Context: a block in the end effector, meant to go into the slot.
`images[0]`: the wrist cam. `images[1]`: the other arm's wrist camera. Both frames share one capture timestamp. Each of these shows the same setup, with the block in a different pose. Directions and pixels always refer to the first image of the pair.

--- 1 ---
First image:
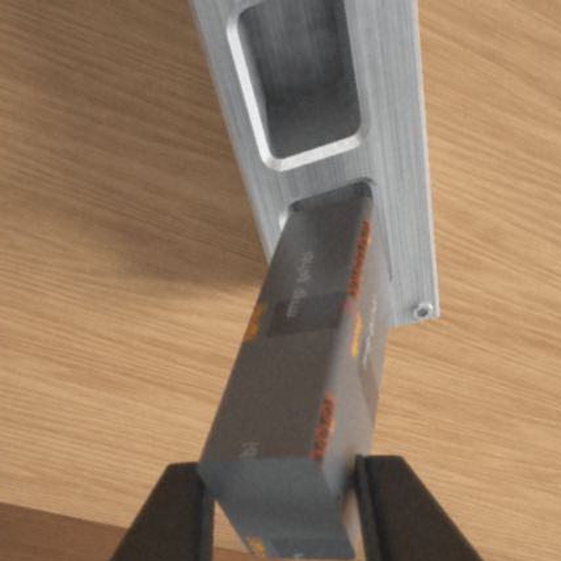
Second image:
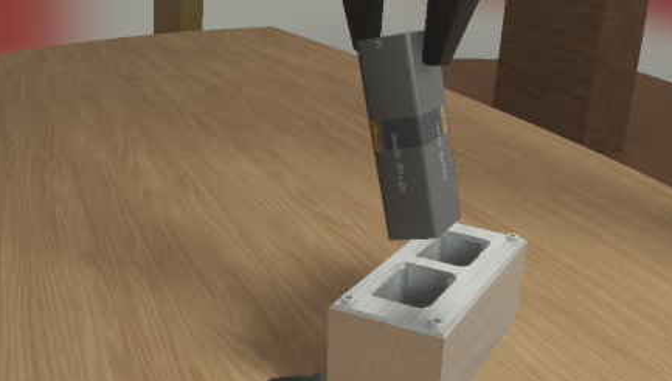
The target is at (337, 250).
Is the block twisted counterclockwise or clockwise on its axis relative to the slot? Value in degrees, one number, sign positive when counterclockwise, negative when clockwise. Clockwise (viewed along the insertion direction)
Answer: 3

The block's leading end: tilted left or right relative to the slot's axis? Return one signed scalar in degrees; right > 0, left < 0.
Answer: 14

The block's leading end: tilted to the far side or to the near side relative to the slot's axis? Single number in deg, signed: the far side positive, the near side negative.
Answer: 0

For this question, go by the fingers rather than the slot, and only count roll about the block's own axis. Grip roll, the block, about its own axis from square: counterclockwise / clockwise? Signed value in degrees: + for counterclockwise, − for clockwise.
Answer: 17

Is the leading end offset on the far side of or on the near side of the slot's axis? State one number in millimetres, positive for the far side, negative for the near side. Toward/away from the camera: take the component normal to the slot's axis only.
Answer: -8.5

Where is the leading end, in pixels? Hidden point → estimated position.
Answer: (341, 261)

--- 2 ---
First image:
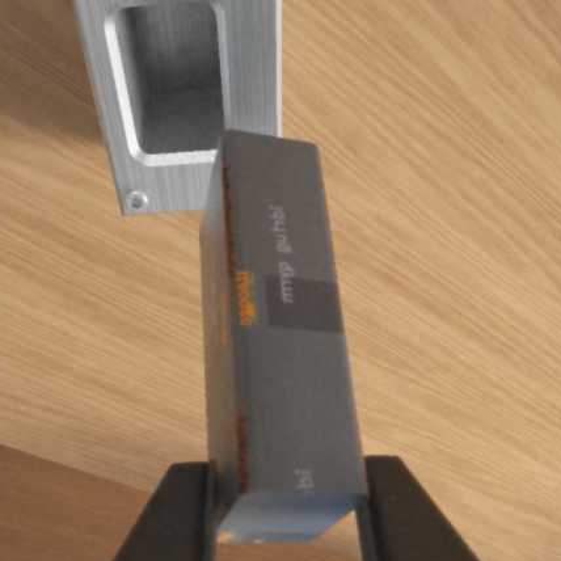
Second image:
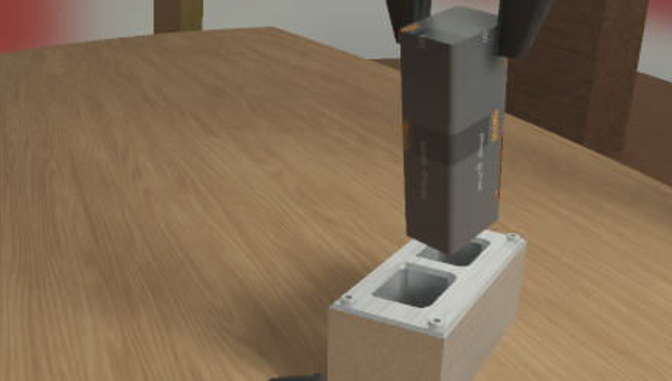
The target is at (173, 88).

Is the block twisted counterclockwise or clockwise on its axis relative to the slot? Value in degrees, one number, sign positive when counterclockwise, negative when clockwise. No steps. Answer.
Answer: -16

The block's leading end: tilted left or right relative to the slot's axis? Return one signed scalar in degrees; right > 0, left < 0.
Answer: -2

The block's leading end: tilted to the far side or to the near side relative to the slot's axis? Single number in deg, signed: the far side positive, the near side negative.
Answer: -15

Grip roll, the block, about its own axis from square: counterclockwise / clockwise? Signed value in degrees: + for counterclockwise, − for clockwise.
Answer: -16

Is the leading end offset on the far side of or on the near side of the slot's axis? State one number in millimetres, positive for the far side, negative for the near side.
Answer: 9.1

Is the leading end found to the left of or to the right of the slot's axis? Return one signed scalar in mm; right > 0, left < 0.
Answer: 18.6

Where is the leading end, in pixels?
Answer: (254, 195)

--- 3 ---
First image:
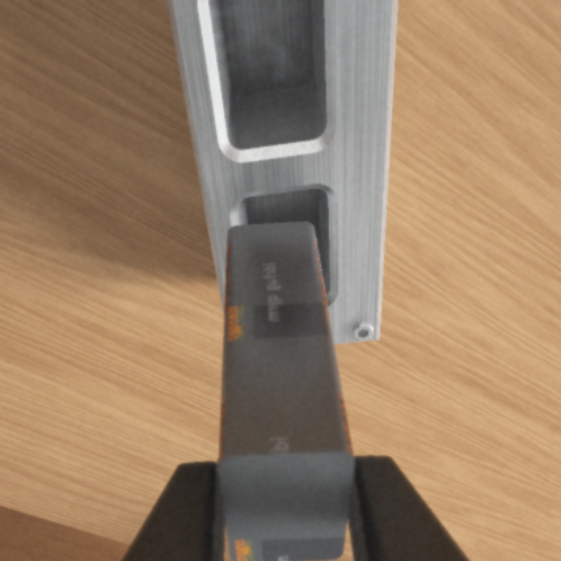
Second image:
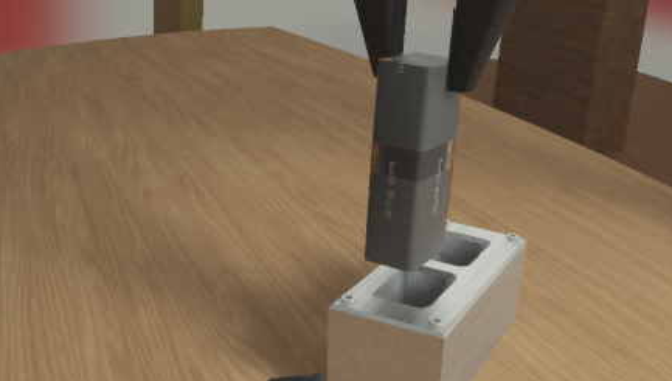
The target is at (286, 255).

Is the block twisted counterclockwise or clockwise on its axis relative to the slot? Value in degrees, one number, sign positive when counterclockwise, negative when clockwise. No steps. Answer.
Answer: -4

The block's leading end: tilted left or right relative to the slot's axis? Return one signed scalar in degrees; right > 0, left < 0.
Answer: 0

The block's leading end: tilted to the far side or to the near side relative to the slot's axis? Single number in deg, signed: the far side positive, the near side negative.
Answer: 1

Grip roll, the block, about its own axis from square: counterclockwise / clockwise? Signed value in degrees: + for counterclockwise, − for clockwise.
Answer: 0

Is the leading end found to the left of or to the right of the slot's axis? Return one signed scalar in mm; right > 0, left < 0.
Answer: -4.3

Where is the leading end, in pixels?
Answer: (271, 280)
